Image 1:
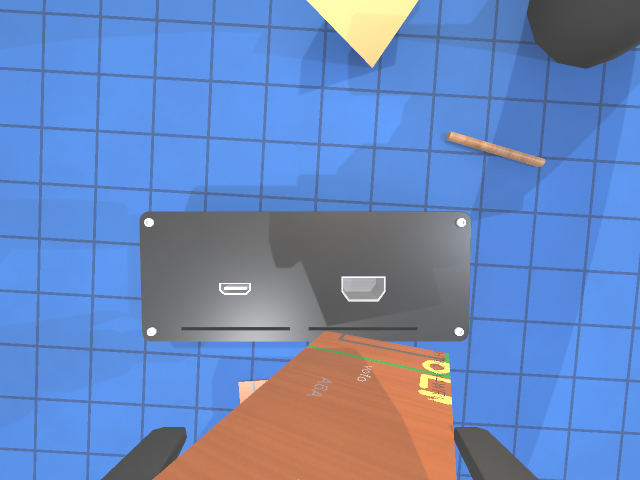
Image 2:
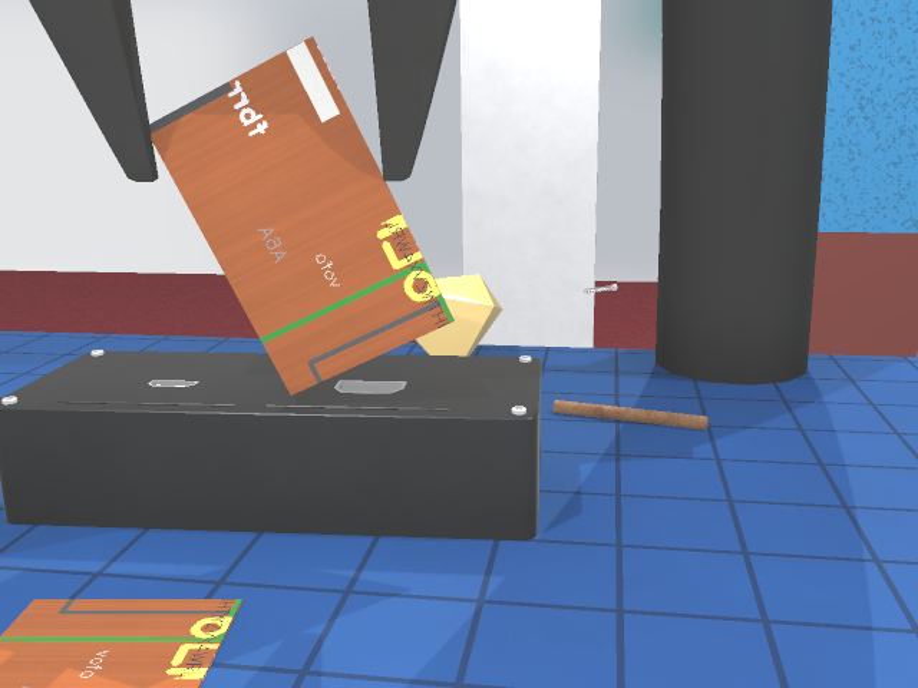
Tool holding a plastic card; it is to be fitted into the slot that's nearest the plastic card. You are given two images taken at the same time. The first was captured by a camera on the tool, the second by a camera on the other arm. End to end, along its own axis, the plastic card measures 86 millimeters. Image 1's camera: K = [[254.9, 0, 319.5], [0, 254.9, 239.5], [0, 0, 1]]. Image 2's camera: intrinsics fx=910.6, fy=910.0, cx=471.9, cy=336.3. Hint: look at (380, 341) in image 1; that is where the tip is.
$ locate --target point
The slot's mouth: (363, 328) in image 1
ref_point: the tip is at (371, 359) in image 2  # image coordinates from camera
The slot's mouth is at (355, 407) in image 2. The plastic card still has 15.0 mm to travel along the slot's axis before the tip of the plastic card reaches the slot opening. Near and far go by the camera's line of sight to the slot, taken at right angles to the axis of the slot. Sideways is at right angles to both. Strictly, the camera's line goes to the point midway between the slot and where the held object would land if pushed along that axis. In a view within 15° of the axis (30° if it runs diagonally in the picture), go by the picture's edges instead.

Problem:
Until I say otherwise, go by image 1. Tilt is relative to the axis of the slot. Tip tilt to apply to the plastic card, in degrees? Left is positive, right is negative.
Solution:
+23°
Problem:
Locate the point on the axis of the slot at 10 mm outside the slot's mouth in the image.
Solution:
(366, 337)
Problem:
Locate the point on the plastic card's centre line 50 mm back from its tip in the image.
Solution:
(340, 414)
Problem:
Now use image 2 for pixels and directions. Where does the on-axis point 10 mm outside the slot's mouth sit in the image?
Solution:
(354, 375)
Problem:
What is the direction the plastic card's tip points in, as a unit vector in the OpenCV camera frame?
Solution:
[0.44, 0.88, 0.19]
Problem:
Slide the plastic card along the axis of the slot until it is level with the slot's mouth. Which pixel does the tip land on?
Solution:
(373, 408)
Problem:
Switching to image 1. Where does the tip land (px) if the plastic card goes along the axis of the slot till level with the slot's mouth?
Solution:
(373, 328)
